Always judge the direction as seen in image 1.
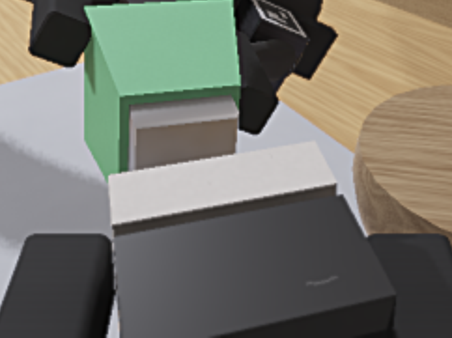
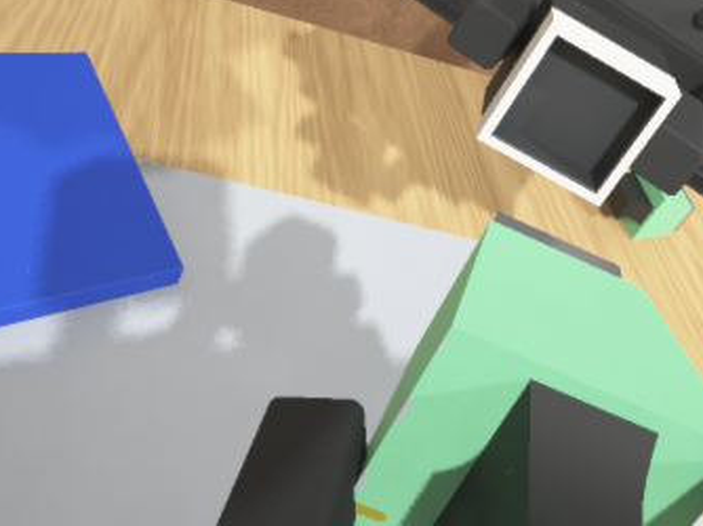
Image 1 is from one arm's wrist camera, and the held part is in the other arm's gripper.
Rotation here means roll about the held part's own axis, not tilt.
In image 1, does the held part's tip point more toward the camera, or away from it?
toward
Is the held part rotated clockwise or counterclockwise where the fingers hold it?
counterclockwise
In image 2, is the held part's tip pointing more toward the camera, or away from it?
away
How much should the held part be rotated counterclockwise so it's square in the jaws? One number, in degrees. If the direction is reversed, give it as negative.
-27
